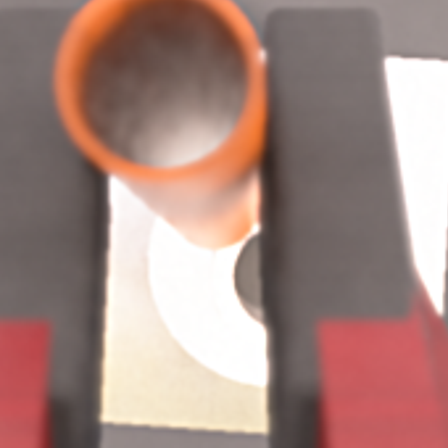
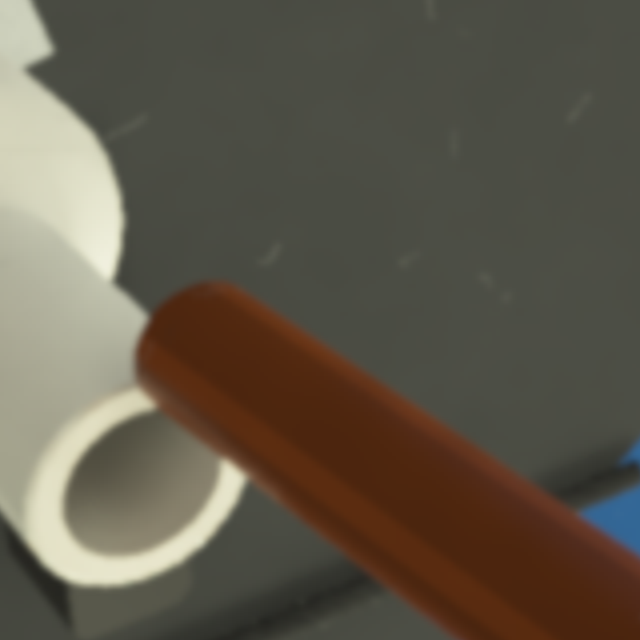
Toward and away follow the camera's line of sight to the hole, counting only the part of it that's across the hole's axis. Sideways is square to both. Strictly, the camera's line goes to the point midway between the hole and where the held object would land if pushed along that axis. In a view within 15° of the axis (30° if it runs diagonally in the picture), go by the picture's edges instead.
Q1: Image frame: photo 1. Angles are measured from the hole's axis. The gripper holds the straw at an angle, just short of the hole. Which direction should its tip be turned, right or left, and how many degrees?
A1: Left, 1.6 degrees
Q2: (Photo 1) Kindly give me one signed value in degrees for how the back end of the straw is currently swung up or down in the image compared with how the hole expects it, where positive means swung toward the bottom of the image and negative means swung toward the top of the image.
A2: -4.0°
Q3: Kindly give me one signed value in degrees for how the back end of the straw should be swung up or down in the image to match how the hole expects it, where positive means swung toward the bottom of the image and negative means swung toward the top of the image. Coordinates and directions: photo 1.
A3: +4.0°
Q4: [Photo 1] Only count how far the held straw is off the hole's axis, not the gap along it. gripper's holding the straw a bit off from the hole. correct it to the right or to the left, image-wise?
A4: to the right
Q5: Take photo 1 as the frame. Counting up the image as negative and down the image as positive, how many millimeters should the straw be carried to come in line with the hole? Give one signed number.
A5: +7.4 mm
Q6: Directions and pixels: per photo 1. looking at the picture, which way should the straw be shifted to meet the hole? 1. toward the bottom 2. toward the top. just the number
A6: 1
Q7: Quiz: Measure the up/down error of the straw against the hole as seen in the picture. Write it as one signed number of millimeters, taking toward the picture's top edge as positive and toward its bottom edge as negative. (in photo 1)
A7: +7.4 mm
